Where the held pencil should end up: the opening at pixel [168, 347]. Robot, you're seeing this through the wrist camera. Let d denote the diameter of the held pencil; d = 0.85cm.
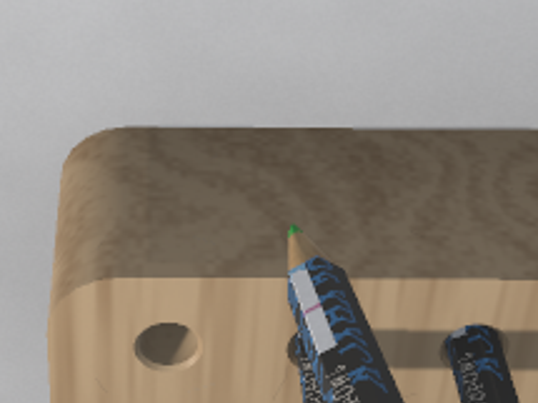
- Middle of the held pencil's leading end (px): (292, 226)
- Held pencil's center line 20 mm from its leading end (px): (319, 292)
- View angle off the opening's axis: 44°
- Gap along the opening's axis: 1.6 mm
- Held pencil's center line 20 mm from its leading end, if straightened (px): (306, 321)
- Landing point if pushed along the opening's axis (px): (291, 219)
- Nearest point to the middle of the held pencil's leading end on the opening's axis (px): (168, 354)
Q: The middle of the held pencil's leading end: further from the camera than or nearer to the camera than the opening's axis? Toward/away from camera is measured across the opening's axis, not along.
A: Nearer
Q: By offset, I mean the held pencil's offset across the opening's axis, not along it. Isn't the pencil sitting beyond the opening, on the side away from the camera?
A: No
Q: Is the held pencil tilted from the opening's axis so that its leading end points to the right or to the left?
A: Left
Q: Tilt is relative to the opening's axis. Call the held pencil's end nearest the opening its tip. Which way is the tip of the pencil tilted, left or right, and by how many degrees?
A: Left, 5 degrees
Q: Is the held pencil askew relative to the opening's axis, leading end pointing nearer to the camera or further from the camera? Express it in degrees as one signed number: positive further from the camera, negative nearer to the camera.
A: 13
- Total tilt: 14°
